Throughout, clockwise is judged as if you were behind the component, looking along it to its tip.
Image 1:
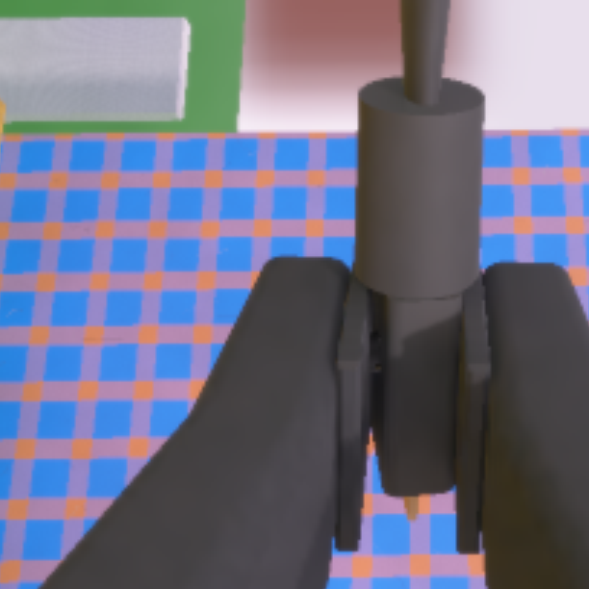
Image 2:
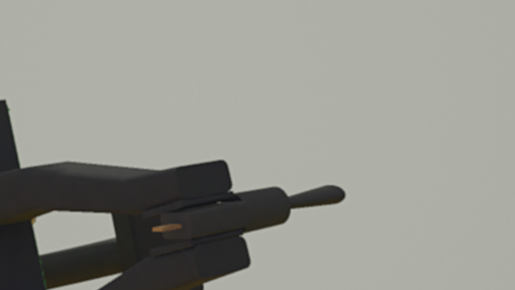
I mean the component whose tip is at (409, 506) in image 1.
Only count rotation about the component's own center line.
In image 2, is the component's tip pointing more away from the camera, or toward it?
Toward
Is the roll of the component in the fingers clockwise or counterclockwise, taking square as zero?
Counterclockwise
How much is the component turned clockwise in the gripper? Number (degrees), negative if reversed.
-9.4
